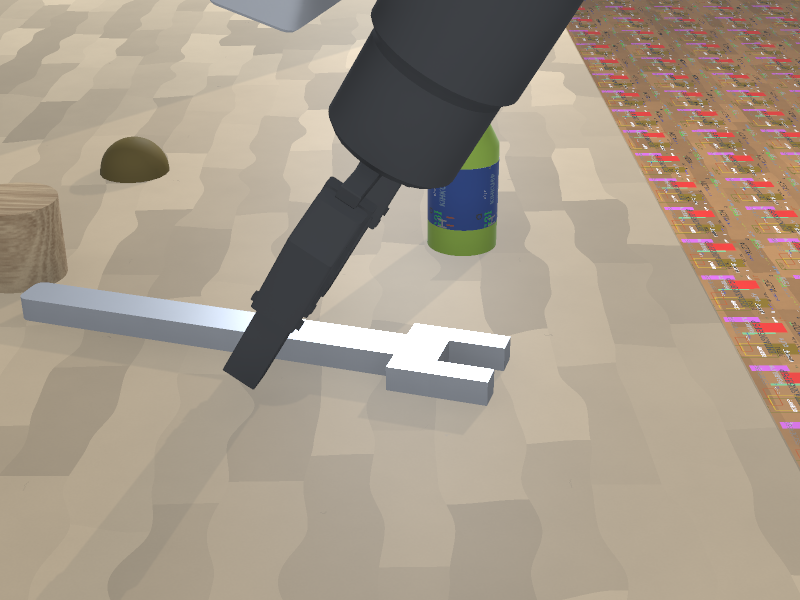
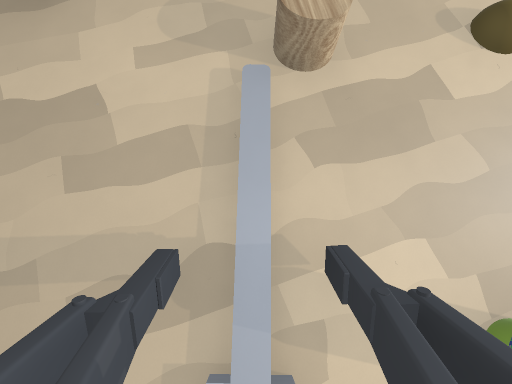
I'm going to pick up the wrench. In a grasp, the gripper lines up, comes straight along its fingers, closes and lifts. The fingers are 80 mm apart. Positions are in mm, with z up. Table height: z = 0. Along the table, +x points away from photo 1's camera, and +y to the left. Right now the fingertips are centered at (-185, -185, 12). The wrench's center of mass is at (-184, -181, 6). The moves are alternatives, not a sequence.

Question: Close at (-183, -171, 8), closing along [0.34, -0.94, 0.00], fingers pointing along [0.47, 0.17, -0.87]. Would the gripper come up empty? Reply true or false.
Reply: true

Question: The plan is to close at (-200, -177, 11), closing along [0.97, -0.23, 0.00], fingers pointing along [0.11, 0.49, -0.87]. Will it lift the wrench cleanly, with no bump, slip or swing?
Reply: Yes

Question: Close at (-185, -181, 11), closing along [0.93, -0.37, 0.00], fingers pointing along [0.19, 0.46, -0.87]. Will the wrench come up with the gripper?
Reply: Yes
